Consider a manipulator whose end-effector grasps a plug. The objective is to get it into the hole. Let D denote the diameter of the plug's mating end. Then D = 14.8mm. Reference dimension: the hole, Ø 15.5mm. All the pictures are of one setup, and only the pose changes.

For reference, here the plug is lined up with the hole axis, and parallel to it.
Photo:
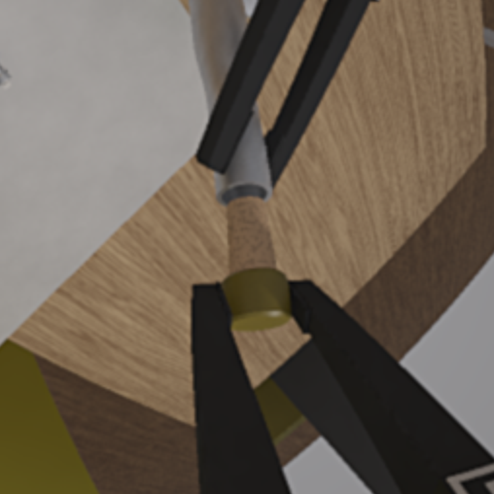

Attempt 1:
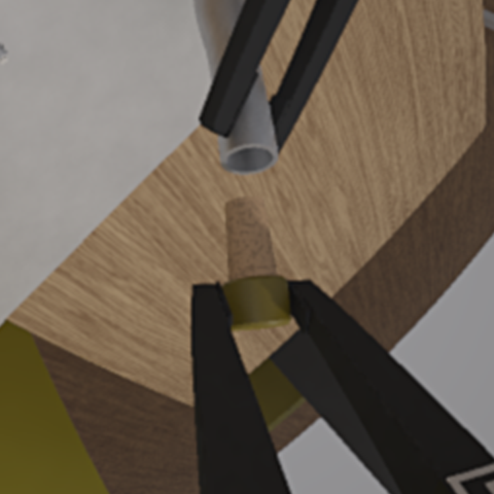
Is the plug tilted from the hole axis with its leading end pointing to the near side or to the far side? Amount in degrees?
8° to the near side
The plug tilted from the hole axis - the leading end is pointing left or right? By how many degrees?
0°
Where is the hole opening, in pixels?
(249, 160)
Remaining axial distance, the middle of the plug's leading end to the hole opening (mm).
13 mm

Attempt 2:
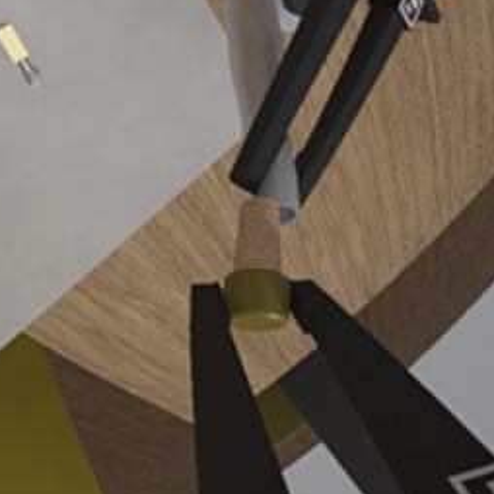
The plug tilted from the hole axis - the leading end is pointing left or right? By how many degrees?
4° right
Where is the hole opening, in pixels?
(273, 216)
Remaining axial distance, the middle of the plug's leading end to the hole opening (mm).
1 mm

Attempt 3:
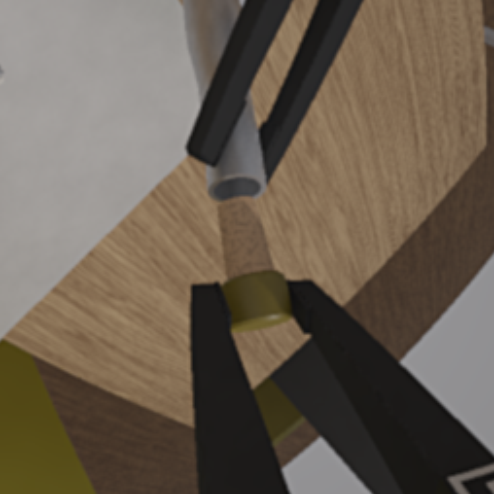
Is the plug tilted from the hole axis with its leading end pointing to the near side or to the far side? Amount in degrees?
6° to the near side
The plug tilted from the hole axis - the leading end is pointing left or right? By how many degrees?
5° left
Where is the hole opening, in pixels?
(237, 189)
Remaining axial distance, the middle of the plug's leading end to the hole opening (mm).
3 mm

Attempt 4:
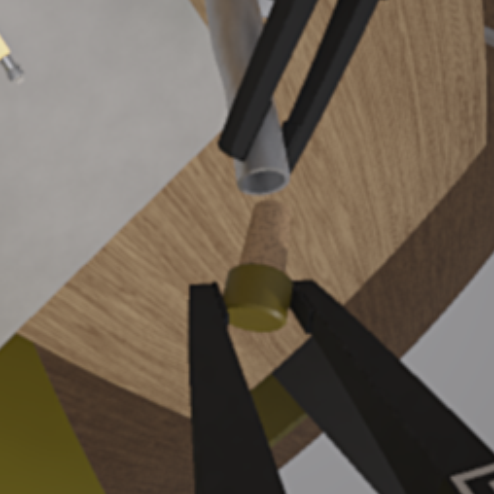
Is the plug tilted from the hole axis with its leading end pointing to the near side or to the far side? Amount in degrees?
9° to the far side
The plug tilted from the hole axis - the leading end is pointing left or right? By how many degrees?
15° right
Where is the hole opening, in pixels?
(263, 182)
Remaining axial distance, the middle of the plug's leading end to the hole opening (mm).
12 mm

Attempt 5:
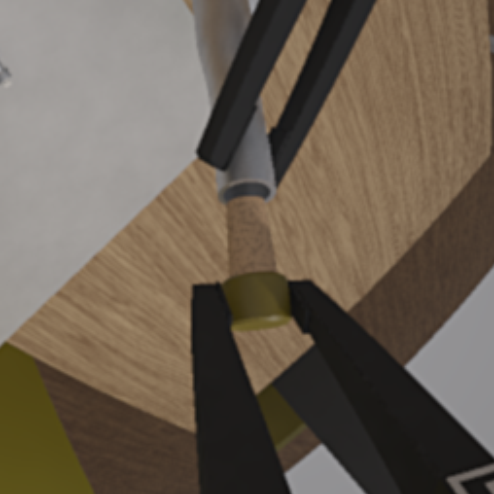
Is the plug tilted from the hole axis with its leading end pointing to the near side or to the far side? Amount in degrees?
6° to the near side
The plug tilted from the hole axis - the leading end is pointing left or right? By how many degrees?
1° left
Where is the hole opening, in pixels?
(246, 194)
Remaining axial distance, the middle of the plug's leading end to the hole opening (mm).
2 mm

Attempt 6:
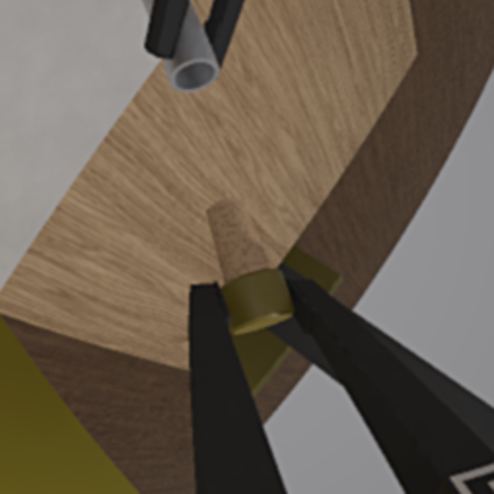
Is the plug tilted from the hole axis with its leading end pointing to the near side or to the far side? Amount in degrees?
0°
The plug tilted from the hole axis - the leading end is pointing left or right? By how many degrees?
1° left
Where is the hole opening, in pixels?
(194, 76)
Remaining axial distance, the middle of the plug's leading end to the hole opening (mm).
51 mm

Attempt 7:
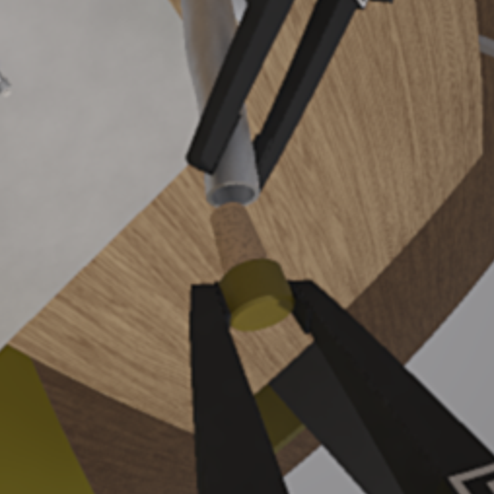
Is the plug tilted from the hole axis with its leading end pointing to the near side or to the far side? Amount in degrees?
10° to the far side
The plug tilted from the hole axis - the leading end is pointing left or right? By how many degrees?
11° left
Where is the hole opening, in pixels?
(232, 195)
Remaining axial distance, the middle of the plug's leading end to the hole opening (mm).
8 mm
